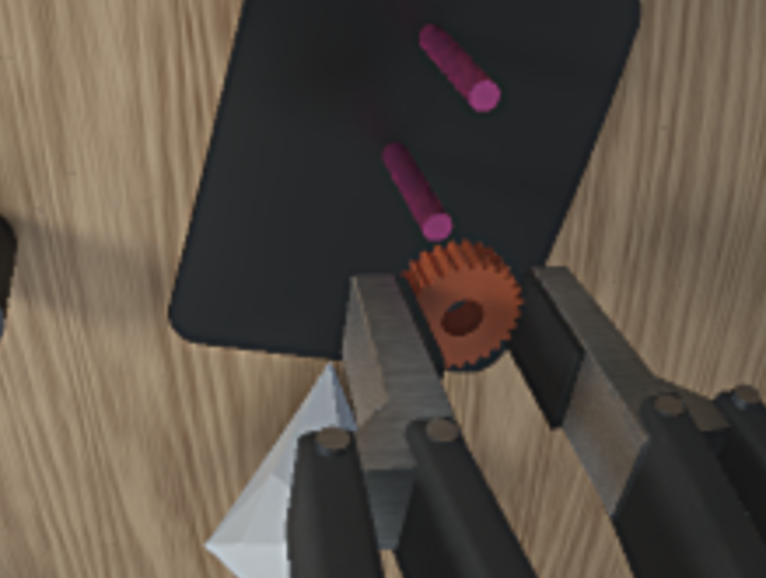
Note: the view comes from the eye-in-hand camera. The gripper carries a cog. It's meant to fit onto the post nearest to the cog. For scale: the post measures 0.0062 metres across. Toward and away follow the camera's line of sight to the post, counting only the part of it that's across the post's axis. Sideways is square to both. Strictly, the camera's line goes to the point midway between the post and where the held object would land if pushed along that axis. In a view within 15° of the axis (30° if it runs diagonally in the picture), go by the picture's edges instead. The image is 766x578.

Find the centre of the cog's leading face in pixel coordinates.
x=450, y=293
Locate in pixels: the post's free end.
x=437, y=227
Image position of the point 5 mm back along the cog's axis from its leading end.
x=458, y=309
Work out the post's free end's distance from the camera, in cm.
19.3 cm
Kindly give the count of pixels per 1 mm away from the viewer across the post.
4.0
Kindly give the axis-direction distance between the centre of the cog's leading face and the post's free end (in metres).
0.0205 m
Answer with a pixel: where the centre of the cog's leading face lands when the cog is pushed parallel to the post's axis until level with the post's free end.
x=420, y=236
